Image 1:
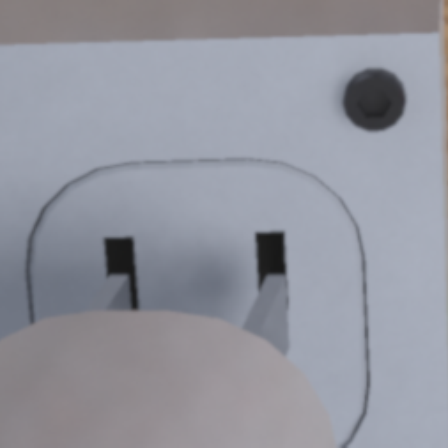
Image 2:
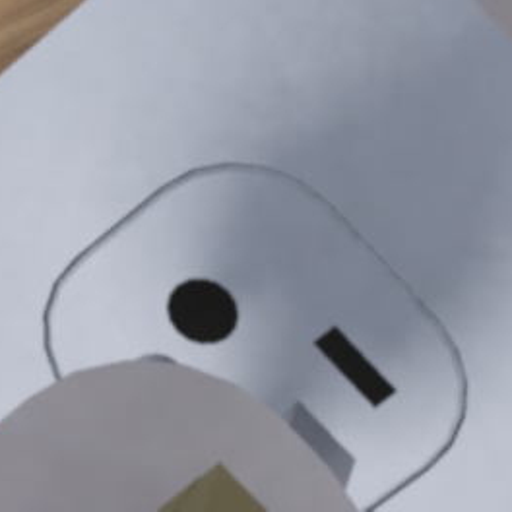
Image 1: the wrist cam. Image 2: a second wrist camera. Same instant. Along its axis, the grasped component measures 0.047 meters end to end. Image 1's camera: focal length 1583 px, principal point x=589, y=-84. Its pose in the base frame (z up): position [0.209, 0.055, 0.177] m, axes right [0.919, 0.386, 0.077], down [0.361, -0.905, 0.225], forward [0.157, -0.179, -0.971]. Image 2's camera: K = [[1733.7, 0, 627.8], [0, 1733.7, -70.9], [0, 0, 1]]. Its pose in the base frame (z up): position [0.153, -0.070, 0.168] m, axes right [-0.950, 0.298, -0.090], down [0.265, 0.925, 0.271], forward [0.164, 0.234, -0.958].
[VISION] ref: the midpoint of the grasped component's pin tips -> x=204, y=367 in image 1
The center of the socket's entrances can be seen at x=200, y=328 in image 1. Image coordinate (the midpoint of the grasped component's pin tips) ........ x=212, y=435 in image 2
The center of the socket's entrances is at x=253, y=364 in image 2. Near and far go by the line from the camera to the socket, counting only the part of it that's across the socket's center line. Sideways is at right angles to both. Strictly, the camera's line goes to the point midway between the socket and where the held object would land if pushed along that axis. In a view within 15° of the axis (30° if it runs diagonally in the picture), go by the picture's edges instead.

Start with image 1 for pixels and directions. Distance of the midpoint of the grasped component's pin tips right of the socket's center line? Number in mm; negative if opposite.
1.3
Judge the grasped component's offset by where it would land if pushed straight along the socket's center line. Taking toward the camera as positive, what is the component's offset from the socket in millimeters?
1.1 mm
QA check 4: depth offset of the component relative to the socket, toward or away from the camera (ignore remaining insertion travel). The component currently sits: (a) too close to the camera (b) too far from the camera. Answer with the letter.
a
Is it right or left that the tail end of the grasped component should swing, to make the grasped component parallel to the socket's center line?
Right
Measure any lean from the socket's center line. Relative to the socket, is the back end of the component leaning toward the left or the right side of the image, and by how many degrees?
Toward the left side, 5 degrees
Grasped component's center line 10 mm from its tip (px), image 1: x=171, y=433
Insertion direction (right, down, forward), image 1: [-0.08, -0.22, 0.97]
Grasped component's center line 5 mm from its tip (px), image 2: x=195, y=470
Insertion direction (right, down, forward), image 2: [0.09, -0.27, 0.96]
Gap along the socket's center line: 7.8 mm
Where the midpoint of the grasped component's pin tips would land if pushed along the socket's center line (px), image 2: x=243, y=380
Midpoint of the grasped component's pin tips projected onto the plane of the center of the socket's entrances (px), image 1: x=219, y=322
